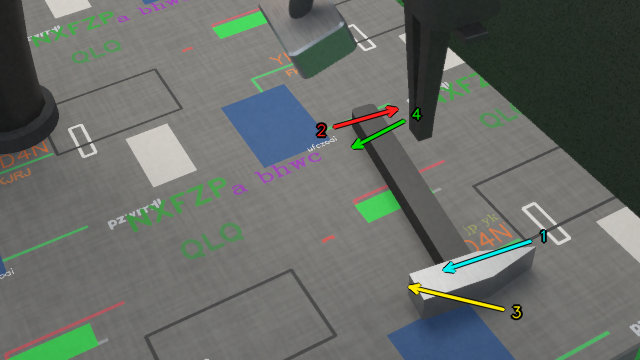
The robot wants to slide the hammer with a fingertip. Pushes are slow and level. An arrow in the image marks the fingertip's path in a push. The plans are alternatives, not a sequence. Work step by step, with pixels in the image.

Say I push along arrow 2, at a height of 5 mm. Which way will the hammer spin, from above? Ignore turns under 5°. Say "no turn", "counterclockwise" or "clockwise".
Center of mass: (456, 268)
Path: (334, 126) to (396, 109)
Looking along the push, its line passes 207 mm left of the center of mass.
Pushing on the left turns it clockwise.
Answer: clockwise

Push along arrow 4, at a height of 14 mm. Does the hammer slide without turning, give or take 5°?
Center of mass: (456, 268)
Path: (403, 121) to (353, 147)
Looking along the push, its line passes 165 mm right of the center of mass.
Pushing on the right turns it counterclockwise.
Answer: No.
